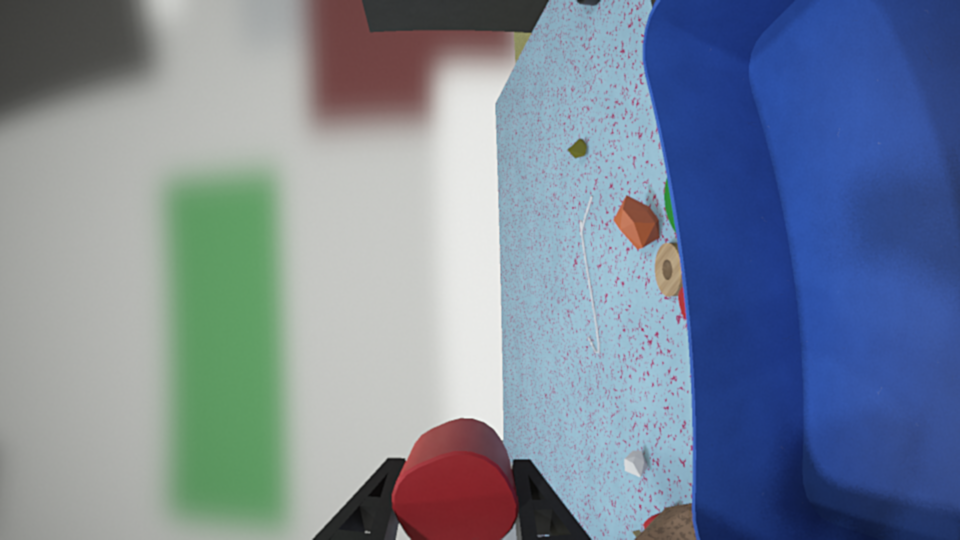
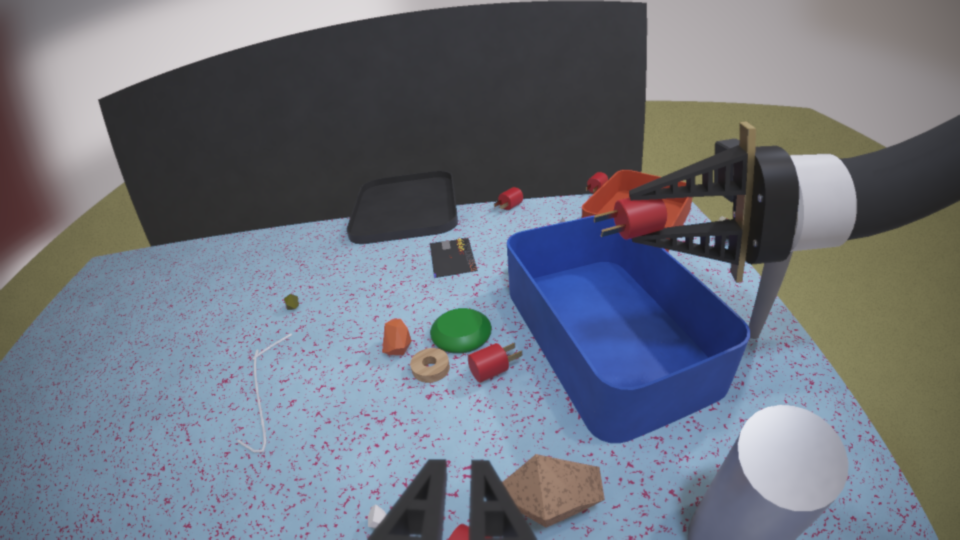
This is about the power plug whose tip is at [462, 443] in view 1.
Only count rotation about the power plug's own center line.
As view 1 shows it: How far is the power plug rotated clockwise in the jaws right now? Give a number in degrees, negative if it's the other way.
-26

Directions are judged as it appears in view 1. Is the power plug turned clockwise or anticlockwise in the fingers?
anticlockwise
